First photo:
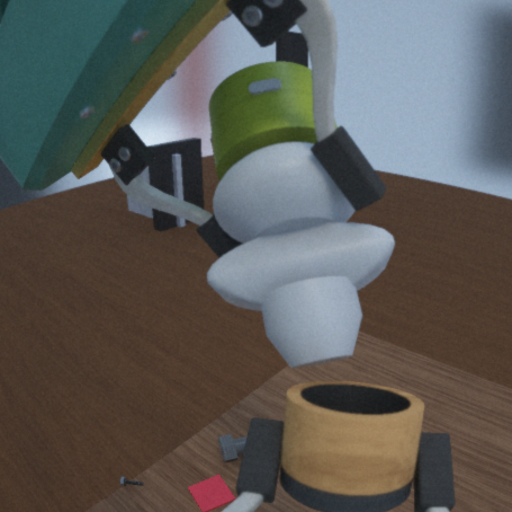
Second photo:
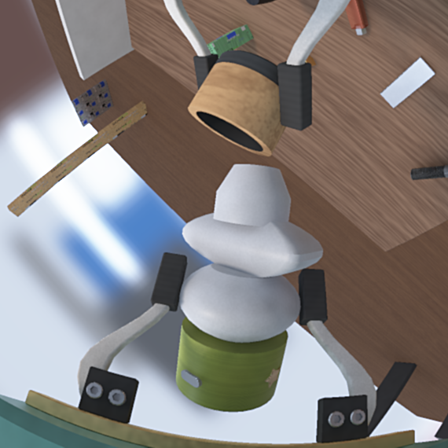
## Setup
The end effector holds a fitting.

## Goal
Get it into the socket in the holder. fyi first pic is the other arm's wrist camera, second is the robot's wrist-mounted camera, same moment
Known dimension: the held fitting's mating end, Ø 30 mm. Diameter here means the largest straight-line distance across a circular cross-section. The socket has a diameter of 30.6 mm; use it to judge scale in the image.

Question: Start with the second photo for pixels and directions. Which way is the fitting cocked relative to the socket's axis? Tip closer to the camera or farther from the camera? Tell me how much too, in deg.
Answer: Farther, 1°

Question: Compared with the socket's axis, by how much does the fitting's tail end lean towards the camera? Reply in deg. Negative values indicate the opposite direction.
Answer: +1

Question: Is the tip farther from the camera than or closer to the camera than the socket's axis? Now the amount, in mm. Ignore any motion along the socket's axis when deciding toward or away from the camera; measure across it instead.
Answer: Farther, 3 mm

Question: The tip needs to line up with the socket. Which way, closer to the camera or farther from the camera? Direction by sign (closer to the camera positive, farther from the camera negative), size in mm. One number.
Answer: +3

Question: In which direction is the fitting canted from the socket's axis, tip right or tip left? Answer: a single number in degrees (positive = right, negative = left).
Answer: -23

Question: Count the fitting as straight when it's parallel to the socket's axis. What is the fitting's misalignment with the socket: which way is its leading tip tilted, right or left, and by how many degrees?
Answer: Left, 23 degrees

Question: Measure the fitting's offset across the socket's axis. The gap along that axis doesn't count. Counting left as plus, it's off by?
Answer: -17 mm

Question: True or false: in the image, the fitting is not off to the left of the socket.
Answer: True

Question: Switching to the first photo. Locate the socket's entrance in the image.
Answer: (355, 397)

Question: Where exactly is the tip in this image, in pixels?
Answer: (322, 362)

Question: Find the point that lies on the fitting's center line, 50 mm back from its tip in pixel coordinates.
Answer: (290, 211)

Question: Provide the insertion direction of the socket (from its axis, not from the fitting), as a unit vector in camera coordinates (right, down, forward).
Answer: [-0.09, 1.00, 0.00]

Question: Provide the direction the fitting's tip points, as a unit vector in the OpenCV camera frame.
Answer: [0.20, 0.94, -0.27]

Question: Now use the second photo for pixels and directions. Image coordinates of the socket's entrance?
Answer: (229, 132)

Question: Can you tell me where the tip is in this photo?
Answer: (256, 167)

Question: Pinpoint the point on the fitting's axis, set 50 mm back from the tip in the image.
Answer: (241, 288)

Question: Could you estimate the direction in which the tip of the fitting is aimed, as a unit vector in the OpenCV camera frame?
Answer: [0.12, -0.99, 0.10]

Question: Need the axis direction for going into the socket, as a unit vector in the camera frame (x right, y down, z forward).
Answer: [0.50, -0.87, 0.07]

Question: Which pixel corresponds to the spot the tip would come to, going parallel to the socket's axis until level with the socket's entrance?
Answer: (264, 153)

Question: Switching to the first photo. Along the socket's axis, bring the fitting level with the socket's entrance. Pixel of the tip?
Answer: (320, 382)
